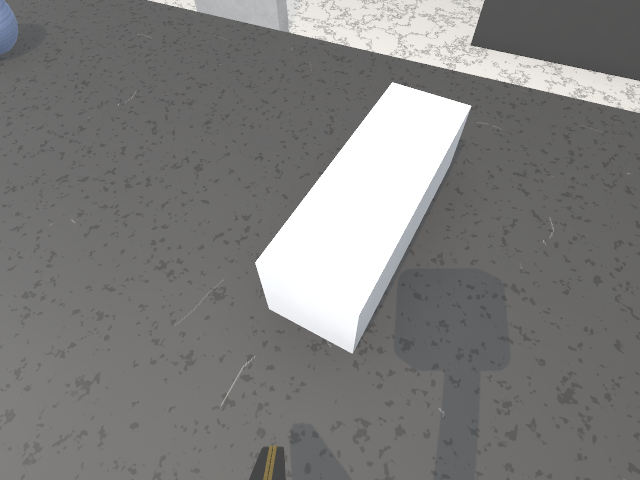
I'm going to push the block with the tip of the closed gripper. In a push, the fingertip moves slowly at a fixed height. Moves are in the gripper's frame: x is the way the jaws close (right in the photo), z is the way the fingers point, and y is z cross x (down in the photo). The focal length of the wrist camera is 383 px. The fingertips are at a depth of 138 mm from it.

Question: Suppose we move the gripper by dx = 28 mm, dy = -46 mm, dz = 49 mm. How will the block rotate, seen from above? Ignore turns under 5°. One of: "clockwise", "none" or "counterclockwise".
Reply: none

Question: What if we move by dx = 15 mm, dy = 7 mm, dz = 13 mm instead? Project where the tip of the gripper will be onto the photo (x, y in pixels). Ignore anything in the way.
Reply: (316, 442)

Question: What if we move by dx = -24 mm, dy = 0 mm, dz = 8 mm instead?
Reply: (214, 437)
